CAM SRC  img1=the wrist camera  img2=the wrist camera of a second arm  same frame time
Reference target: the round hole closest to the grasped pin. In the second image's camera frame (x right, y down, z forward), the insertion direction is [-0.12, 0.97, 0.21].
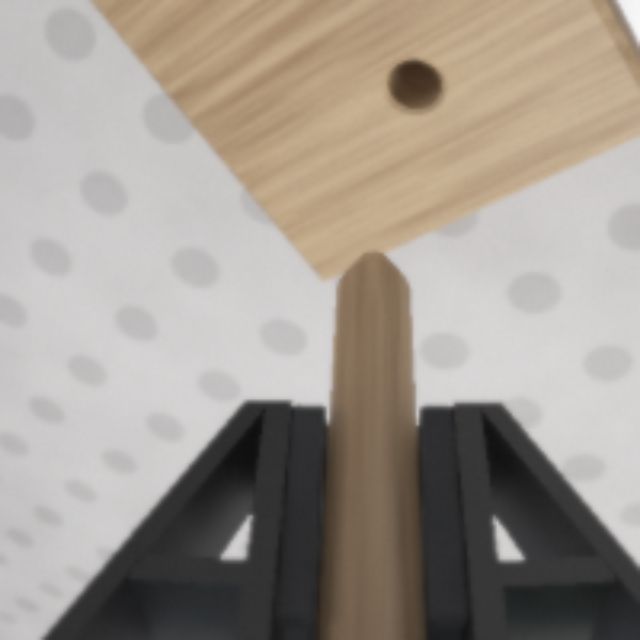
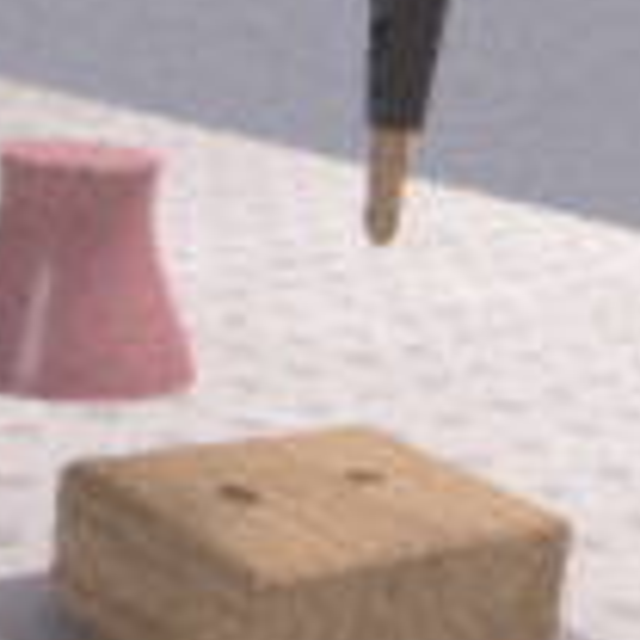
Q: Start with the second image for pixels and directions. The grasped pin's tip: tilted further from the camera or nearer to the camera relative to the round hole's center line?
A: Nearer
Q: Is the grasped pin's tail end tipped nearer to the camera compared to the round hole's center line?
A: No
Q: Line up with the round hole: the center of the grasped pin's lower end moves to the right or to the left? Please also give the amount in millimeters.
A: Right, 1.9 mm
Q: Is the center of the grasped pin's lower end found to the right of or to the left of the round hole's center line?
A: Left
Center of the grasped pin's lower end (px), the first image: [373, 265]
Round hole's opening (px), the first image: [414, 86]
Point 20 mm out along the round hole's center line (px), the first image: [394, 160]
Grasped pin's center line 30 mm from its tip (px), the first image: [372, 545]
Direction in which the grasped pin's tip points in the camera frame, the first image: [-0.01, -0.63, 0.78]
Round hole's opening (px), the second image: [363, 476]
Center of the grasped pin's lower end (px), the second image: [379, 246]
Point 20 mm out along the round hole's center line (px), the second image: [376, 369]
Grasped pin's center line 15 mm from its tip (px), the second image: [387, 161]
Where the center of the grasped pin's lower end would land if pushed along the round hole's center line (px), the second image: [353, 473]
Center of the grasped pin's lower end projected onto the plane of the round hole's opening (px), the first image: [421, 74]
